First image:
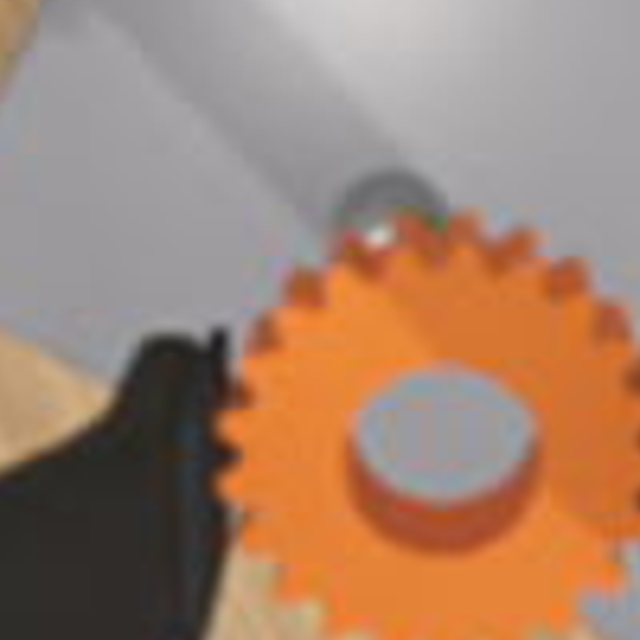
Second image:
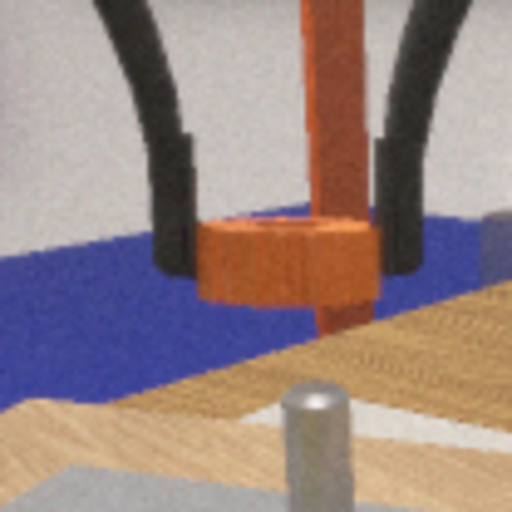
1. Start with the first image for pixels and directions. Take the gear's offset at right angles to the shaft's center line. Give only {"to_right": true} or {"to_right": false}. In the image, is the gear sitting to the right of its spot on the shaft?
{"to_right": true}
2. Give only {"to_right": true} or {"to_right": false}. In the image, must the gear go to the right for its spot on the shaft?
{"to_right": false}
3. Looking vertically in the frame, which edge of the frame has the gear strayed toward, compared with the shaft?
The bottom edge
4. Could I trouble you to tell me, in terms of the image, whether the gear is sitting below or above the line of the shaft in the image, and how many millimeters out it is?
Below, 7.5 mm
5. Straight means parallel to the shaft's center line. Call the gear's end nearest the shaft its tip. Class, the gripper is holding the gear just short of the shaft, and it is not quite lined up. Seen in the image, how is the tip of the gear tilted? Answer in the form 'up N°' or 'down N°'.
up 5°
